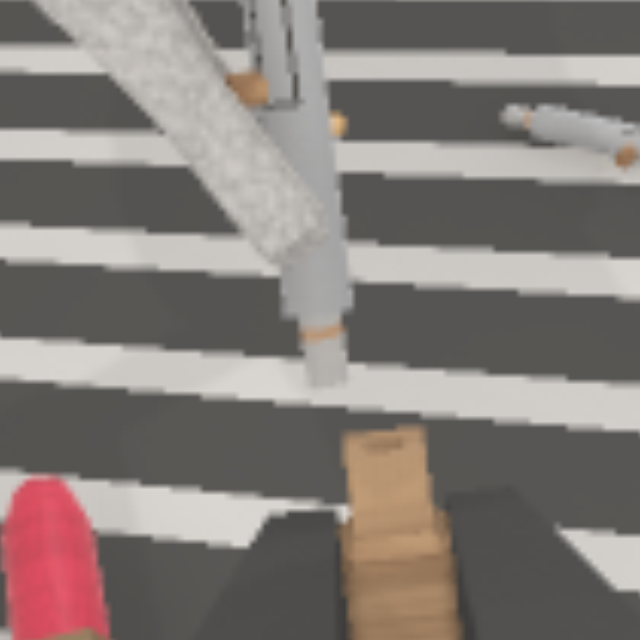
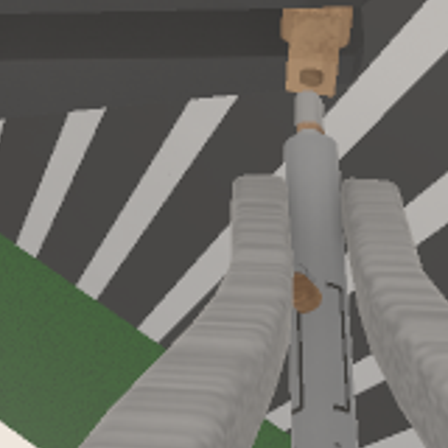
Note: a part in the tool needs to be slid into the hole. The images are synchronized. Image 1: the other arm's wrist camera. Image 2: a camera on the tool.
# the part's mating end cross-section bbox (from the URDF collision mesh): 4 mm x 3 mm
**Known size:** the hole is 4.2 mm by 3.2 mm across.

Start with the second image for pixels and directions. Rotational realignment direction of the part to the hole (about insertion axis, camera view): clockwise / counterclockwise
clockwise

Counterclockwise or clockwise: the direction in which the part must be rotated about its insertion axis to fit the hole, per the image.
clockwise

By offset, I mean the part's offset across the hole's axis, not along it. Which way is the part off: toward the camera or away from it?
Toward the camera, 4.4 mm.

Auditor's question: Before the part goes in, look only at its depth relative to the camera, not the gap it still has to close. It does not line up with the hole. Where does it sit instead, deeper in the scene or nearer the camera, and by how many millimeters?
Nearer the camera, 4.4 mm

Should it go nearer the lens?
No

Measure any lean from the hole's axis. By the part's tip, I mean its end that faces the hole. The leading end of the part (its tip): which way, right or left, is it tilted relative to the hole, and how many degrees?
Left, 6.4°

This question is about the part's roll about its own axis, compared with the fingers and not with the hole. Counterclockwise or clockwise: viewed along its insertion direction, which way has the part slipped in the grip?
It has slipped counterclockwise in the grip.
